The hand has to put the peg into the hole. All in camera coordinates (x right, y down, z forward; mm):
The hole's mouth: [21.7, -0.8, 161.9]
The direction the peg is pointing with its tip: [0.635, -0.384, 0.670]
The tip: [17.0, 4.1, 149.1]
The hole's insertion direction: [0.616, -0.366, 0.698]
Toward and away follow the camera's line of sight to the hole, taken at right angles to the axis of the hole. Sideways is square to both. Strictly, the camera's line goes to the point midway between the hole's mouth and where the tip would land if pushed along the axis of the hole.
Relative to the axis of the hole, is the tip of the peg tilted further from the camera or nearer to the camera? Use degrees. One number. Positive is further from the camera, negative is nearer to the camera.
-2
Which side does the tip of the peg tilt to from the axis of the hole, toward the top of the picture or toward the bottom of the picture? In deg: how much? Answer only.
0 degrees
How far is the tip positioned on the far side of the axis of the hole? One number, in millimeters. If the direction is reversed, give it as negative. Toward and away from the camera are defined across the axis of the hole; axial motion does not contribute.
-4.4
